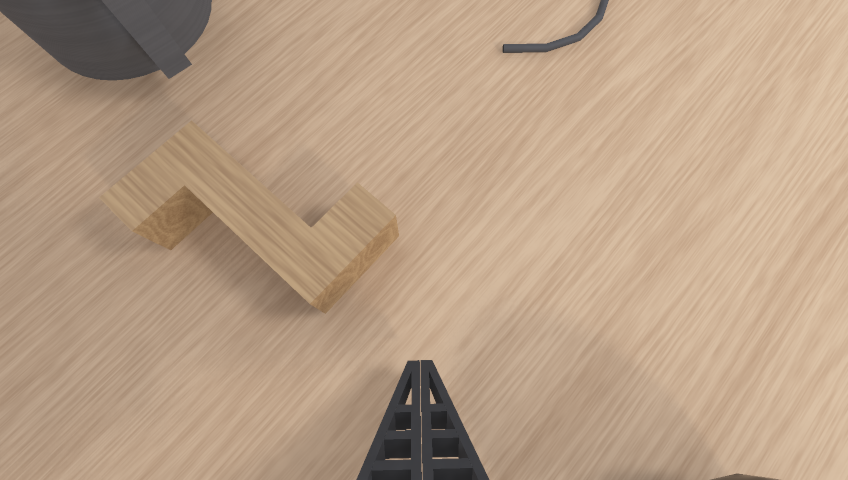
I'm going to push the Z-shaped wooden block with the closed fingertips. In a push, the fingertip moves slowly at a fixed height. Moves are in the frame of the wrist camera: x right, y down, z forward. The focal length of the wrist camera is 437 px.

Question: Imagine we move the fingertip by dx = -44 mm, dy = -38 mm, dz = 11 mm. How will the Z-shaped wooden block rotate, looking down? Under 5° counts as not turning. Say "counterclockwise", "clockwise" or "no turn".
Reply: no turn

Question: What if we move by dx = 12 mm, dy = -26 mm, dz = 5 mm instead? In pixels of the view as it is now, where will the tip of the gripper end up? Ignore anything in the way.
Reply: (452, 295)

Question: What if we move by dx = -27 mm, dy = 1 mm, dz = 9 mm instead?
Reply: (352, 363)
